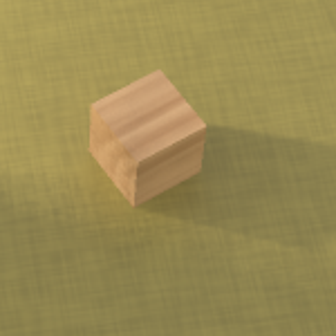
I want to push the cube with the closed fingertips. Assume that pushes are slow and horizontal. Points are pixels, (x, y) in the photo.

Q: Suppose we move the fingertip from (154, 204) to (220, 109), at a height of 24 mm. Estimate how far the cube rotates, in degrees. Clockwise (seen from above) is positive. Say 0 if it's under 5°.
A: -23
